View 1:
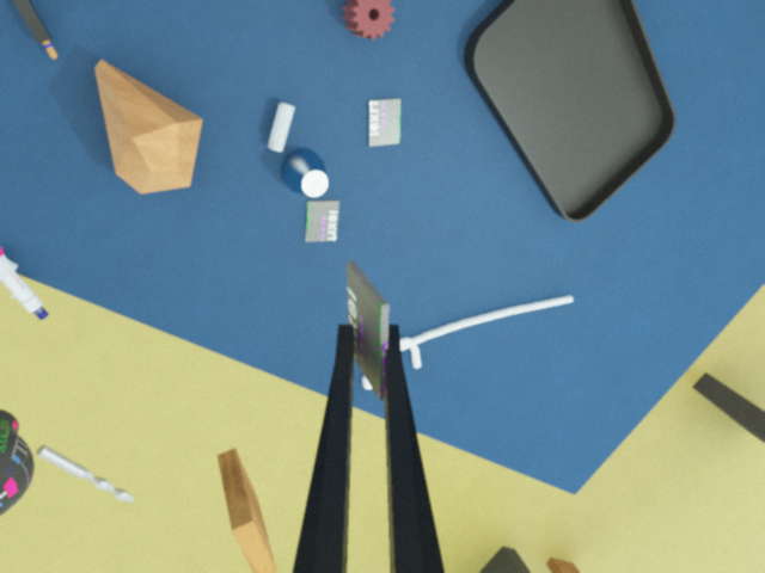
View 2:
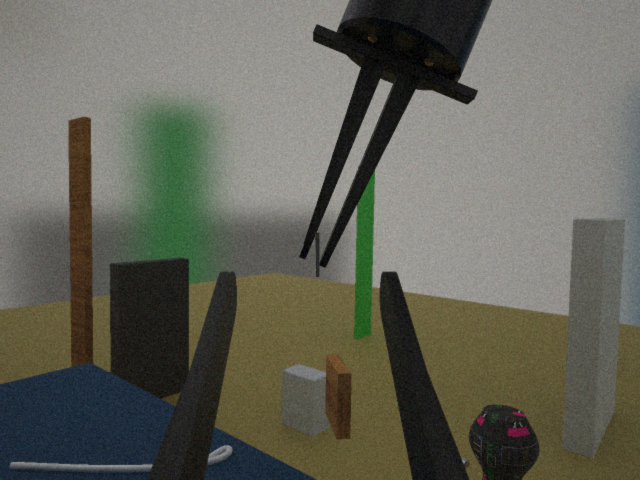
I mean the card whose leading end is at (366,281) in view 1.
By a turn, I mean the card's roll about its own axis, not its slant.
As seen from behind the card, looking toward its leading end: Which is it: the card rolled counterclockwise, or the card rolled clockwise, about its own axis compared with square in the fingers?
clockwise
